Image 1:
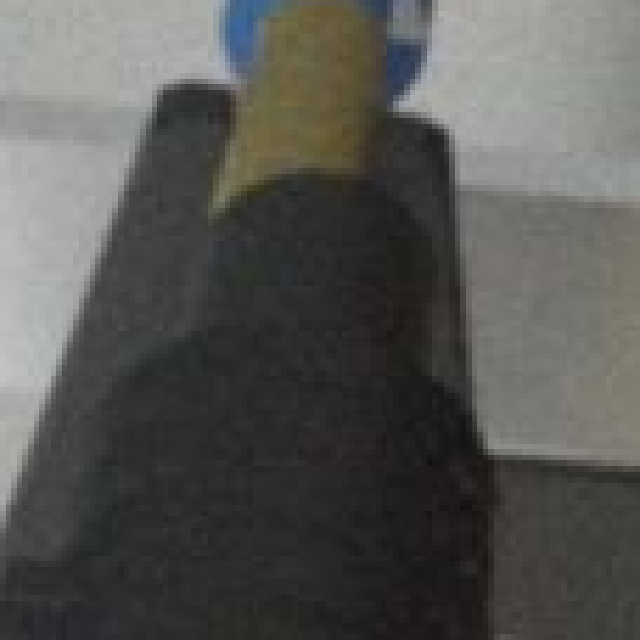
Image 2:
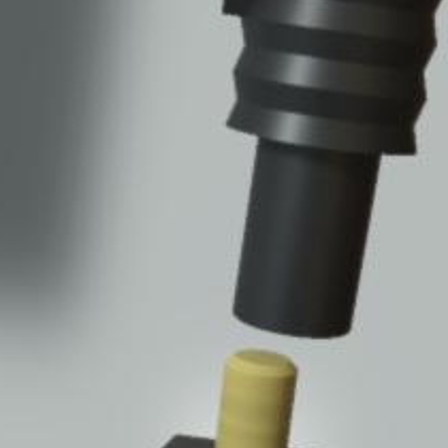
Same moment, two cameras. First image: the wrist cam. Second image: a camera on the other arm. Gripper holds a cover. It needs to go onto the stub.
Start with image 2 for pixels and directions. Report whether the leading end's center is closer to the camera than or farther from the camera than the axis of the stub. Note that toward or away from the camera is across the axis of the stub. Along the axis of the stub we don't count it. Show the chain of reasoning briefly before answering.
Image 2: leading end at [291, 322], stub at [262, 357]
Image 1: leading end at [318, 272], stub at [271, 271]
Let g be the gap along the axis, d the offset away from image 2's camera, and s the offset to the right in image 2
s ≈ 2.9 mm
In image 2 it looks 4.7 mm out along the axis: 0.97 g + 0.26 d = 4.7
In image 1 it looks -0.5 mm out along the axis: 0.54 g - 0.84 d - 0.05 s = -0.5
Solving: g = 4.0 mm, d = 3.0 mm
So: farther
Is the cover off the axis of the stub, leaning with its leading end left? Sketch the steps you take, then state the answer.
Leading end at [291, 322]
30 mm back along its center line: [331, 72]
If it were straight, that would be at [324, 71]
The difference has a component of 7.5 px right
At about 8.69 px/mm, that's 7.5 / 8.69 = 0.9 mm
Its back end leans asin(0.9 / 30) = 2° that way, so its leading end points left
So: yes
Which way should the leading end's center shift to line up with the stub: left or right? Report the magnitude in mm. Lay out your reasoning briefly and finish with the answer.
Leading end at [291, 322], stub at [262, 357]
Gap along the axis ≈ 4.0 mm
Pushed straight on, it lands at [287, 353]
Its miss has a component of 23.9 px right
Scale that way ≈ 8.25 px/mm
Offset = 23.9 / 8.25 = 2.9 mm
So: 2.9 mm left
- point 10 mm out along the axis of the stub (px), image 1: [252, 361]
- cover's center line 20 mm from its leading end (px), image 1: [290, 470]
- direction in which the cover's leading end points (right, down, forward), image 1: [0.10, -0.53, 0.84]
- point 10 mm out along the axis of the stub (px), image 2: [272, 276]
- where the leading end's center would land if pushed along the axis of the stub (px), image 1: [325, 237]
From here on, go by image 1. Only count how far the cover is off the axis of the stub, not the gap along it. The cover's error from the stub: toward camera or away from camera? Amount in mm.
Toward camera, 3.2 mm.
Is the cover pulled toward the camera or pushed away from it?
pulled
